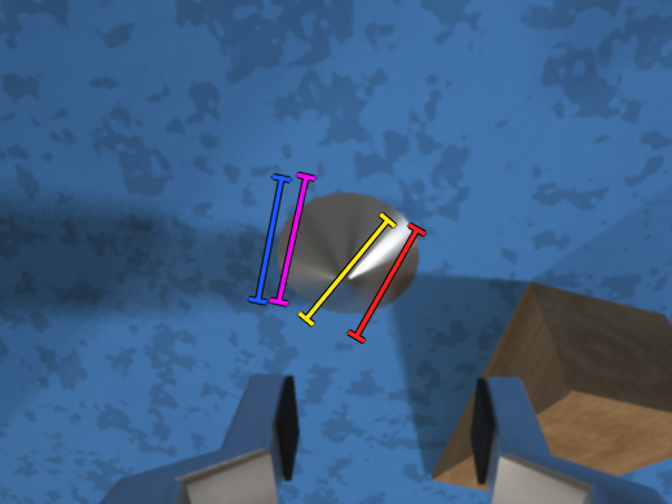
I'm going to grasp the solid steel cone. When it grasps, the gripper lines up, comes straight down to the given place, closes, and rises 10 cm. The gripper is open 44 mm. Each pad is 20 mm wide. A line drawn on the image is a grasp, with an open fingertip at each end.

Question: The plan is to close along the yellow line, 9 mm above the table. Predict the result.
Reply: It slips out of the fingers as they lift.
